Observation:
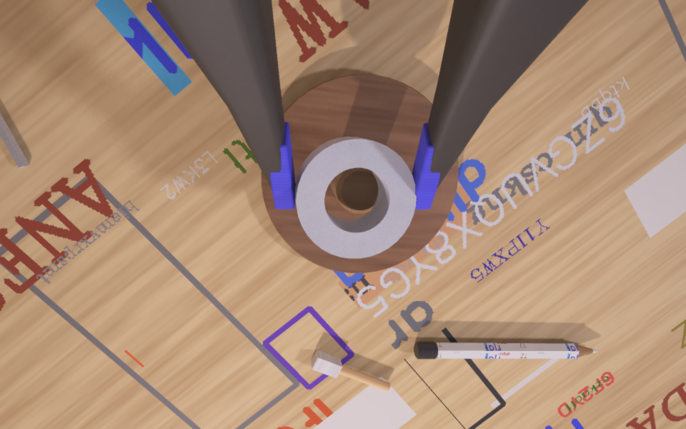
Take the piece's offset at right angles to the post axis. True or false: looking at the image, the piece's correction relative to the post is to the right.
True
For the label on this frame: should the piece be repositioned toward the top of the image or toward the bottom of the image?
Bottom
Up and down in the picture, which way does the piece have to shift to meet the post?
Down
